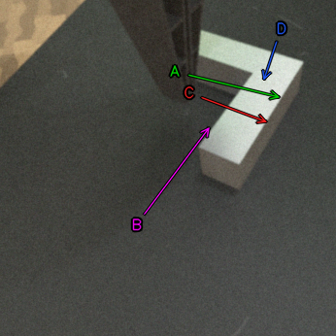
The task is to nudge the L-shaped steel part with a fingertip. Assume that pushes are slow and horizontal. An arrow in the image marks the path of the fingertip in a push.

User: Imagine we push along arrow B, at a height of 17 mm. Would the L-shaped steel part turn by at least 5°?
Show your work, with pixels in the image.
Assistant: The push goes from (144, 214) to (208, 128).
In the image, it goes mostly up.
The center of mass is at (239, 91). Projected to the push's height, it's at (239, 84).
The push's line passes through the center of mass.
Pushing up, through the center of mass, slides it with almost no turn.
Answer: No
